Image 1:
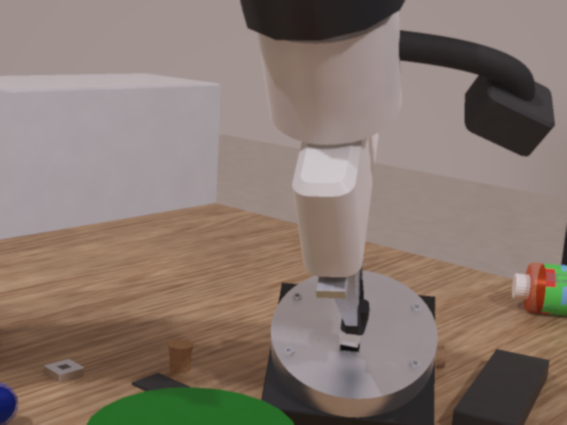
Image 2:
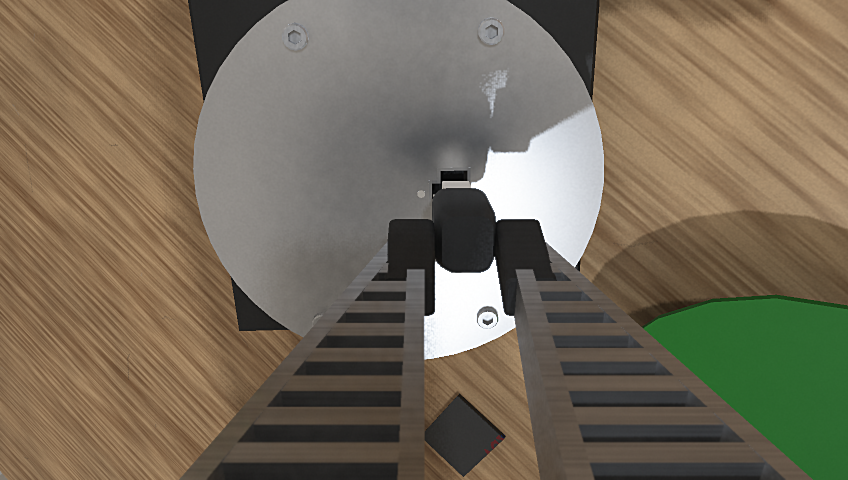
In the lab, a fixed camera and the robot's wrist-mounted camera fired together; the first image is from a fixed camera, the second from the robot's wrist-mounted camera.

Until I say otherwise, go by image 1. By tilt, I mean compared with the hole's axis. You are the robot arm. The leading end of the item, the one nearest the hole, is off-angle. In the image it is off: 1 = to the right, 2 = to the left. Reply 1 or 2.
2

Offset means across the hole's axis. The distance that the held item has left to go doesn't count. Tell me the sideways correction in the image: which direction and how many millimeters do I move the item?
Right, 1.1 mm
